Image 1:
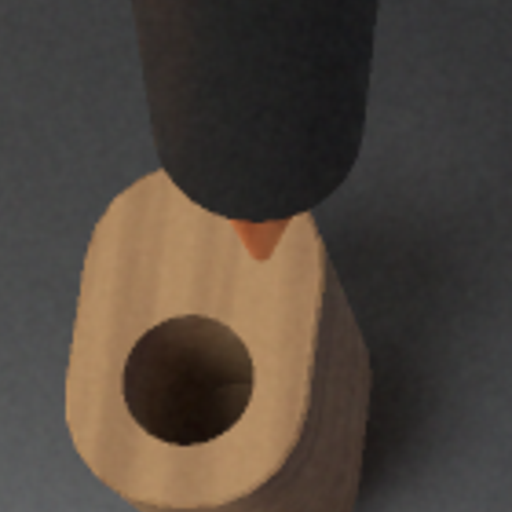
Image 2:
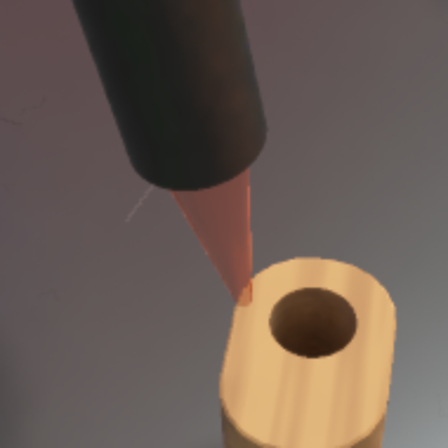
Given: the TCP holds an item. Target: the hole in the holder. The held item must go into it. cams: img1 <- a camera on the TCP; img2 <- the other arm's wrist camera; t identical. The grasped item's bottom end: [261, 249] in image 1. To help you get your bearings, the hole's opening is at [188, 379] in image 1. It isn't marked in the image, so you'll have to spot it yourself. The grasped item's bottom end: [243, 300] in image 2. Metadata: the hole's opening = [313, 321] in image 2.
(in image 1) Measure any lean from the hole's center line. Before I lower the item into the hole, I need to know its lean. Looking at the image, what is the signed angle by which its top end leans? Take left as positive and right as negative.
-8°
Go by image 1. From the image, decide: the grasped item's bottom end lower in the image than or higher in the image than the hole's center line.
higher
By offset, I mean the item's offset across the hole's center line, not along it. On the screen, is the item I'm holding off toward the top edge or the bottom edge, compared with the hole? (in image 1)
top
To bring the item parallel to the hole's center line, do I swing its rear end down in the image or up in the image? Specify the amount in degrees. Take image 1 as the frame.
1 degree down
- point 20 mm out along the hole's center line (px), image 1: [141, 323]
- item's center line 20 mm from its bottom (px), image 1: [258, 164]
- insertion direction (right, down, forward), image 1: [0.16, 0.23, 0.96]
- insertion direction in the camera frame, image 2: [0.00, 0.59, 0.81]
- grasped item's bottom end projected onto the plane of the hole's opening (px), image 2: [246, 366]
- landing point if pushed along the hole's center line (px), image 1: [285, 295]
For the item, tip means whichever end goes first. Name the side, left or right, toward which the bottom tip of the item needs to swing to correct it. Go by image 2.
left
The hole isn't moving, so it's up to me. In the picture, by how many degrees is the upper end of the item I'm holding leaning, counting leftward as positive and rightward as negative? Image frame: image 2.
8°
